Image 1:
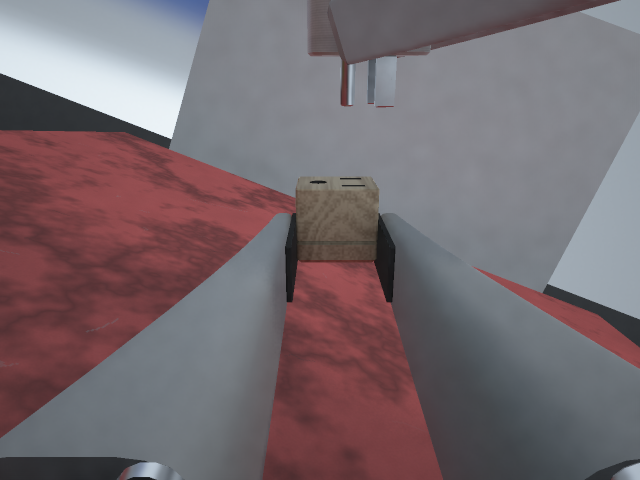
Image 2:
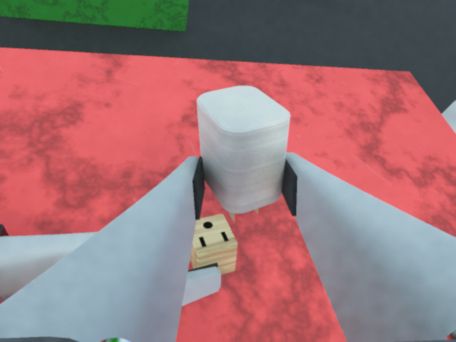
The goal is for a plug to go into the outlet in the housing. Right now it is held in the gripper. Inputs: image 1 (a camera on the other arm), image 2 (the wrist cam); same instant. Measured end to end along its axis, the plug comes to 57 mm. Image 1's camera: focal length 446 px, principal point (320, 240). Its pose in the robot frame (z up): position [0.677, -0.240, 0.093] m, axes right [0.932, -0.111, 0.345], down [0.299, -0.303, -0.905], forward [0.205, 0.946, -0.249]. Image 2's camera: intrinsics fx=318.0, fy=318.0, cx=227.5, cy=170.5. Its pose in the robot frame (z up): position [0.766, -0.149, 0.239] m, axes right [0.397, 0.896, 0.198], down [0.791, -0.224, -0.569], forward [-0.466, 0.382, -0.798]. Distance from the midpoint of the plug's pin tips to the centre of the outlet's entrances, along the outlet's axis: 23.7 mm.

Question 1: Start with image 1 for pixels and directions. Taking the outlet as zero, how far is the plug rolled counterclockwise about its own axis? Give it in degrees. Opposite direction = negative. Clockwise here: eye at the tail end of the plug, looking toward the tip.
6
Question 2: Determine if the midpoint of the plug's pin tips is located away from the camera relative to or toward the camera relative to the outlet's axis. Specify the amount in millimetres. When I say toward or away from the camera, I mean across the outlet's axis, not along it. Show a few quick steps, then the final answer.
Image 1: tip at (364, 105), outlet at (336, 182)
Image 2: tip at (240, 208), outlet at (210, 232)
Let g be the gap along the axis, d the offset away from image 1's camera, and s the offset to the right in image 1
s ≈ 8.8 mm
In image 1 it looks 25.5 mm out along the axis: 0.98 g + 0.18 d - 0.01 s = 25.5
In image 2 it looks 14.4 mm across the axis (right is positive): 0.97 d + 0.25 s = 14.4
Solving: g = 23.8 mm, d = 12.6 mm
Answer: 12.6 mm away
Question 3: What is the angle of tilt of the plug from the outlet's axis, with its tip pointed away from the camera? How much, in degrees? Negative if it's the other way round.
4
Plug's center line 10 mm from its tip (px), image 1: (365, 73)
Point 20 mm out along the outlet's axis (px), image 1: (337, 118)
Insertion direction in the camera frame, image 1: [0.00, 0.95, 0.31]
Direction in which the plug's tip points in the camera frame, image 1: [0.00, 0.93, 0.37]
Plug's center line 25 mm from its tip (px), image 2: (240, 168)
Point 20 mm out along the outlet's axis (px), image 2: (211, 205)
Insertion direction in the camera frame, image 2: [-0.05, 0.81, 0.59]
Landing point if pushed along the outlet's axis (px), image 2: (237, 240)
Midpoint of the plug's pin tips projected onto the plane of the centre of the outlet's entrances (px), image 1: (362, 175)
